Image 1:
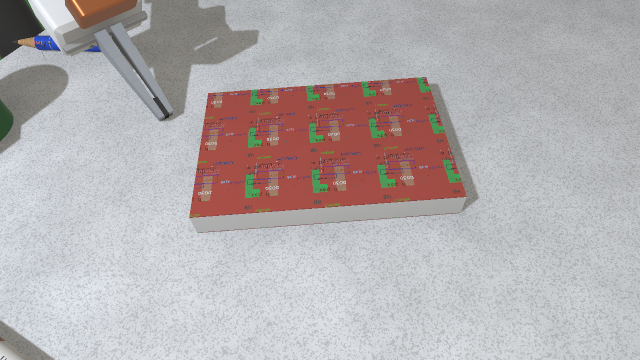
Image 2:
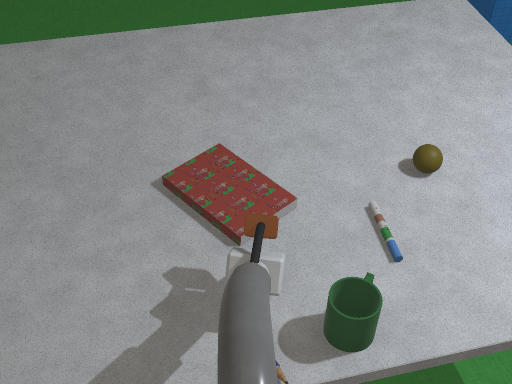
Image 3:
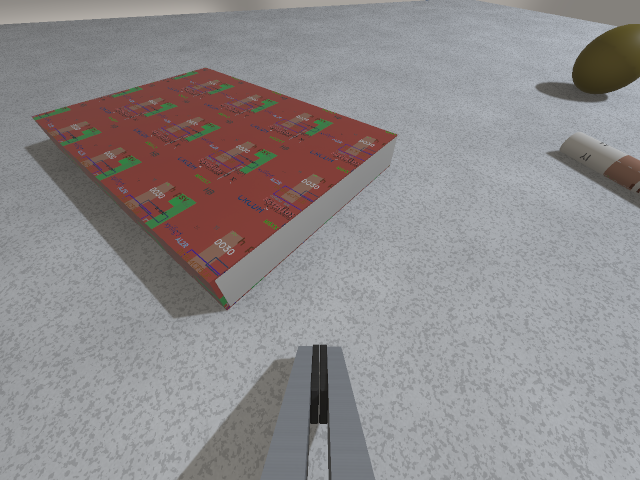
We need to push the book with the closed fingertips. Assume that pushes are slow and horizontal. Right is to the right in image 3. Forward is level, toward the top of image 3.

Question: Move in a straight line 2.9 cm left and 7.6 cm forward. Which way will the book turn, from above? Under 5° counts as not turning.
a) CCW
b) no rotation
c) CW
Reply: b
